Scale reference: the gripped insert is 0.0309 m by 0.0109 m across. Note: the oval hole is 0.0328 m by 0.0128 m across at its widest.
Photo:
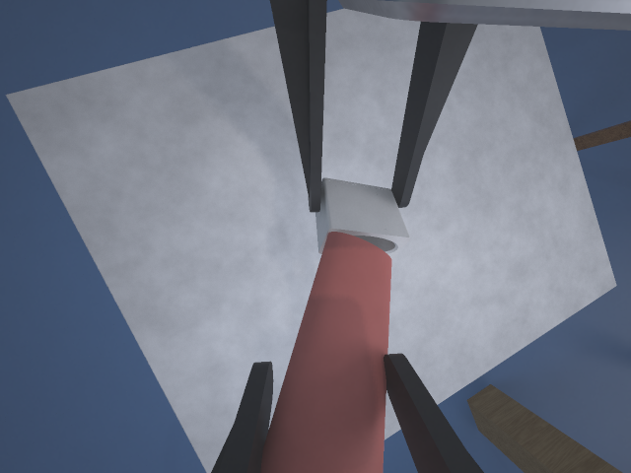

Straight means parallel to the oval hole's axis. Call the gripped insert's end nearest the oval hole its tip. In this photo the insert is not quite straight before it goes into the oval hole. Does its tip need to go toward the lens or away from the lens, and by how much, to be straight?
Toward the lens, 9°
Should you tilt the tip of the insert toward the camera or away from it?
toward
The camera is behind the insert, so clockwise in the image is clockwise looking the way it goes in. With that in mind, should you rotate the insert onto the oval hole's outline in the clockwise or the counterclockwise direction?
Rotate it in the counterclockwise direction.
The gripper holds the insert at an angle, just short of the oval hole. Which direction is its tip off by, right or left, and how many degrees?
Right, 16 degrees
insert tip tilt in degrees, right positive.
16
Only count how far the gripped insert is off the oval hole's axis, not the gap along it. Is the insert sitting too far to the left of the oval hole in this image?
Yes
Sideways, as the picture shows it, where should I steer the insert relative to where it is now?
Further right
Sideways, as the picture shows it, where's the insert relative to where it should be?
Too far left
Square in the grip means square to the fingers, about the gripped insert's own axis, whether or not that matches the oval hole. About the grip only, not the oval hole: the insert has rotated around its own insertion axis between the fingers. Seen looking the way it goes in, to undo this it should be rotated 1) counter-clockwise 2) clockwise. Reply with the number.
1
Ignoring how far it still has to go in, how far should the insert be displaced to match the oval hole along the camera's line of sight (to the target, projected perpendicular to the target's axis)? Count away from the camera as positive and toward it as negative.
+6 mm
